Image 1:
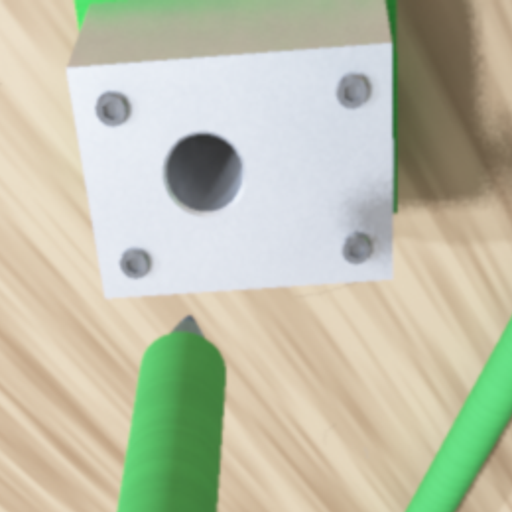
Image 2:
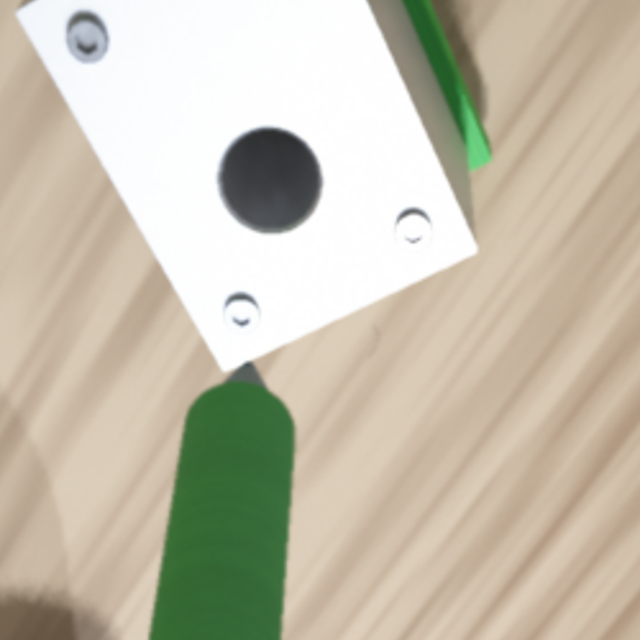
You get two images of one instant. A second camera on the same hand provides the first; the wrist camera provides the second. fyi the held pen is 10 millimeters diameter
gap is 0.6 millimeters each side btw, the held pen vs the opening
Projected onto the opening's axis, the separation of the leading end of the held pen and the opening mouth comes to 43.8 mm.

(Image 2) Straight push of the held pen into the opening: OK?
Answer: Yes. It's lined up and straight, so push it straight in.
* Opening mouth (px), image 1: (204, 175)
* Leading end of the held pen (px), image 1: (189, 318)
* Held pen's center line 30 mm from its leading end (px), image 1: (174, 453)
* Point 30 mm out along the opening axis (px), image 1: (193, 267)
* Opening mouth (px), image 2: (270, 181)
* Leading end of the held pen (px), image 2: (248, 364)
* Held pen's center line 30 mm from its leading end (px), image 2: (227, 538)
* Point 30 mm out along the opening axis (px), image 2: (256, 301)
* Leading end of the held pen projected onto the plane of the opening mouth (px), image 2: (269, 179)
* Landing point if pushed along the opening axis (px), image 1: (206, 175)
